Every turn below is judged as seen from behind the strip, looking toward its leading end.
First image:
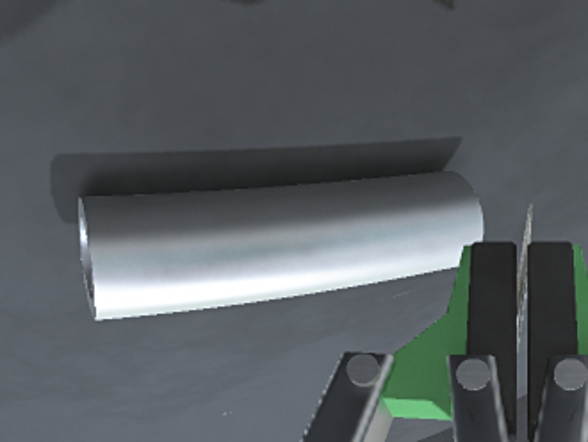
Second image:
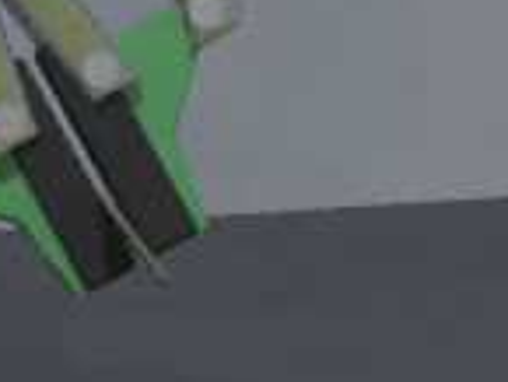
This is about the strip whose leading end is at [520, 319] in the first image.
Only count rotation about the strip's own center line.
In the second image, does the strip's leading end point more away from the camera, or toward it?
toward
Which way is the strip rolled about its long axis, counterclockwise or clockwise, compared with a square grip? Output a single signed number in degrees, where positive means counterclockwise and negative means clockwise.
-8
